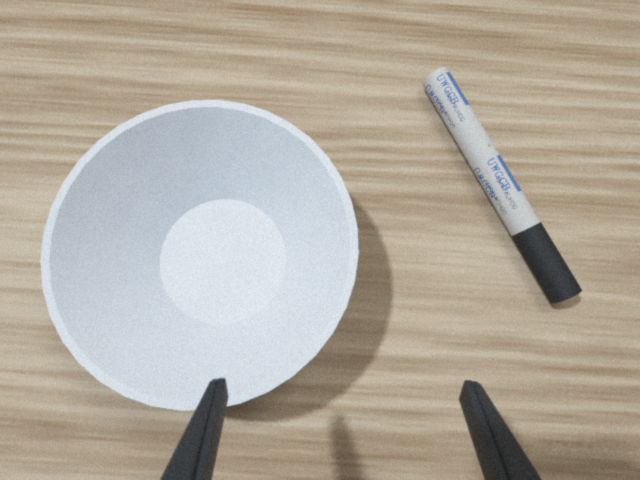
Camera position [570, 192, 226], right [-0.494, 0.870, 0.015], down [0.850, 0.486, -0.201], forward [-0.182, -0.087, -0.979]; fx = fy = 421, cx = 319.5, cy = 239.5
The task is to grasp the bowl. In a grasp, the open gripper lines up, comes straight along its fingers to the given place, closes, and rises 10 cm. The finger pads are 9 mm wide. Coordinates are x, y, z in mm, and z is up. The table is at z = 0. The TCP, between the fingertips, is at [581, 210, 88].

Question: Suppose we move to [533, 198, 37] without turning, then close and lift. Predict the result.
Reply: It swings in the fingers, since they grip too far from its center of mass.

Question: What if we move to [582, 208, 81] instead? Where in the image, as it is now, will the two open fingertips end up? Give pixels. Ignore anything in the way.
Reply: [227, 383] and [448, 385]

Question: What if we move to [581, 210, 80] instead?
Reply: [232, 383] and [453, 385]
